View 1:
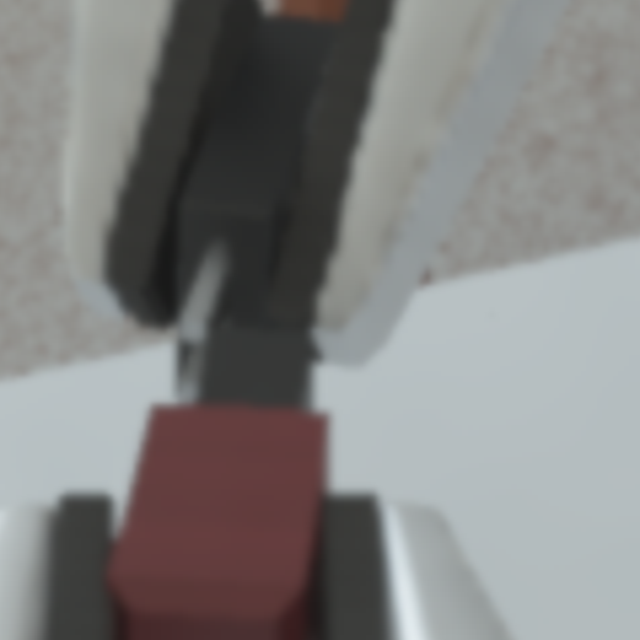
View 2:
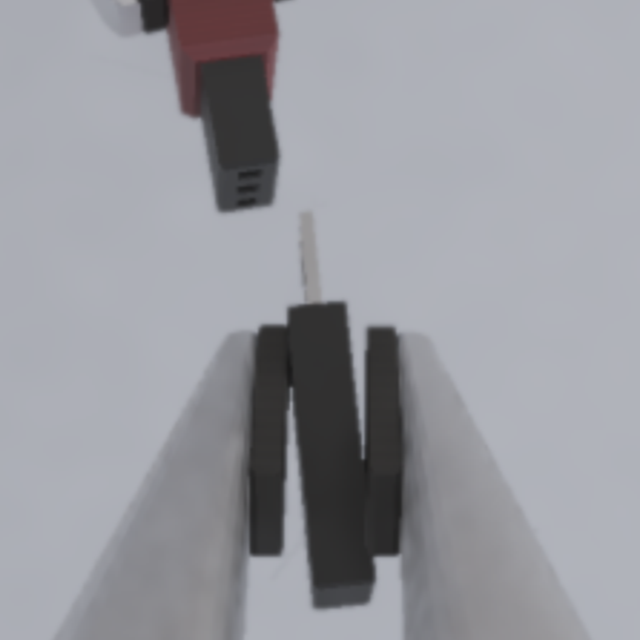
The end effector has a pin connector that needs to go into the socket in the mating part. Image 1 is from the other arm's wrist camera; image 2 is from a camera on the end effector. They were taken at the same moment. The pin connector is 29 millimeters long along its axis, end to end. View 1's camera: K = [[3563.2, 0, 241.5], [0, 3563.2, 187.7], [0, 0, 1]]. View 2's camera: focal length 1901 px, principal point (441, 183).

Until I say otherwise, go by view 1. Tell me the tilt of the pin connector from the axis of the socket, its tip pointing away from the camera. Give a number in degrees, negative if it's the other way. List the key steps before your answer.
Tip at (189, 394)
20 mm back along its center line: (266, 187)
If it were straight, that would be at (235, 198)
The difference has a component of 18.0 px nearer to the camera
At about 17.06 px/mm, that's 18.0 / 17.06 = 1.1 mm
Its tail end leans asin(1.1 / 20) = 3° that way, so its tip points further from the camera
So: 3

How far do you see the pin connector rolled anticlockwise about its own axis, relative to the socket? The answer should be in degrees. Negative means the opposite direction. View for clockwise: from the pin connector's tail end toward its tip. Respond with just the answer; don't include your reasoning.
3

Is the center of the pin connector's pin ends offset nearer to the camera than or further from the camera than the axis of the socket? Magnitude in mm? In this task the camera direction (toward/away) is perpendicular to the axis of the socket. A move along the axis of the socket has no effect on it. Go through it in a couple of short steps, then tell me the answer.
View 1: tip at (189, 394), socket at (263, 436)
View 2: tip at (305, 228), socket at (248, 189)
Let g be the gap along the axis, d the offset away from view 1's camera, and s the offset to the right in view 1
s ≈ -3.8 mm
In view 1 it looks 1.3 mm out along the axis: 0.53 g - 0.85 d - 0.02 s = 1.3
In view 2 it looks 3.8 mm out along the axis: 0.95 g + 0.3 d + 0.03 s = 3.8
Solving: g = 3.8 mm, d = 0.9 mm
So: 0.9 mm further

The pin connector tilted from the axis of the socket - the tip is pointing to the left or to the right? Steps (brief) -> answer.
Tip at (189, 394)
20 mm back along its center line: (266, 187)
If it were straight, that would be at (235, 198)
The difference has a component of 28.5 px to the right
At about 19.32 px/mm, that's 28.5 / 19.32 = 1.5 mm
Its tail end leans asin(1.5 / 20) = 4° that way, so its tip points to the left
So: Left

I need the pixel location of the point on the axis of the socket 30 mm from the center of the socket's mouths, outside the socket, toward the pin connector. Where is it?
(320, 144)

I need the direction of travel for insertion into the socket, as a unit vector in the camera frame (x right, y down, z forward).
[-0.11, 0.46, -0.88]

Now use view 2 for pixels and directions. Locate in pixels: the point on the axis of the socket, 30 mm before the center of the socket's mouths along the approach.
(316, 568)

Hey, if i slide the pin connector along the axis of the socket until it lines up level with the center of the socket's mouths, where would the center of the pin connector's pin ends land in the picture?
(297, 182)

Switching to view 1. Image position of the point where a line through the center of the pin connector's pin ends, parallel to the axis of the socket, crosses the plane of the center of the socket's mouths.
(179, 437)

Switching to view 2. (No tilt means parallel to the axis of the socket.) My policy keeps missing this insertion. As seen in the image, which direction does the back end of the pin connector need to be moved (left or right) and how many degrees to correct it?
Right, 4 degrees

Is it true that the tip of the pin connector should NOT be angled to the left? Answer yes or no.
no

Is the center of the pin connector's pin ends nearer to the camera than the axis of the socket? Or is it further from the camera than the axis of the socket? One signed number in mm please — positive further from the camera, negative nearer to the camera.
0.6

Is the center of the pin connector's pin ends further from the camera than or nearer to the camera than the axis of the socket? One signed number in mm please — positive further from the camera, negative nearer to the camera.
0.6

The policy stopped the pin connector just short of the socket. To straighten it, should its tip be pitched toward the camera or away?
Its tip should be pitched toward the camera.

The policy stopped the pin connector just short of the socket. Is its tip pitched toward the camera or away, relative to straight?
Its tip is pitched away from the camera.
